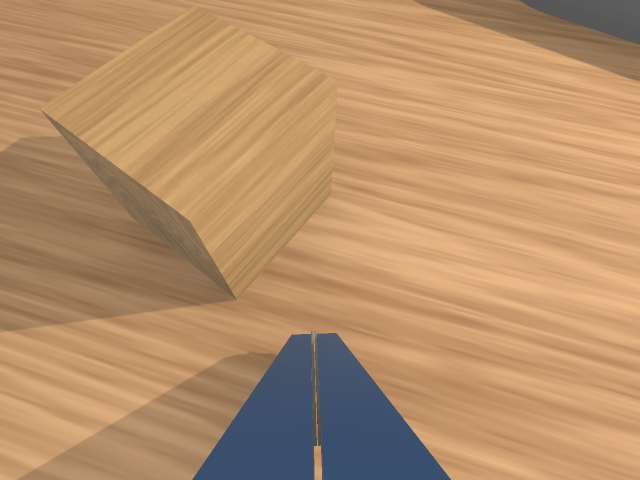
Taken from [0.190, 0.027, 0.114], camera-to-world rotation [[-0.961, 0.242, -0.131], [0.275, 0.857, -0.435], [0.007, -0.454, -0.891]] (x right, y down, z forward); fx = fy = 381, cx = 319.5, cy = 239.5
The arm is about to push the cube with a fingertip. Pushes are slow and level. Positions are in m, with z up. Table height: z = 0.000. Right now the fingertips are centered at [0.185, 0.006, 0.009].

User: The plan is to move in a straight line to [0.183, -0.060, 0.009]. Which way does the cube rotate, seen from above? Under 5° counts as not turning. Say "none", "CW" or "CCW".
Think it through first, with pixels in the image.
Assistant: The push goes from [314, 346] to [268, 158].
In the image, it goes mostly up.
The center of mass is at [216, 160]. Projected to the push's height, it's at [227, 191].
The push's line passes right of the center of mass.
Pushing up, right of the center of mass, turns it counterclockwise.
Answer: CCW

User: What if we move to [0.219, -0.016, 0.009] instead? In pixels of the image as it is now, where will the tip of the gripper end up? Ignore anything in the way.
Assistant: [176, 304]

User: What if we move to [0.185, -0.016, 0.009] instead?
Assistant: [294, 272]

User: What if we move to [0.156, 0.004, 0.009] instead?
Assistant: [409, 308]
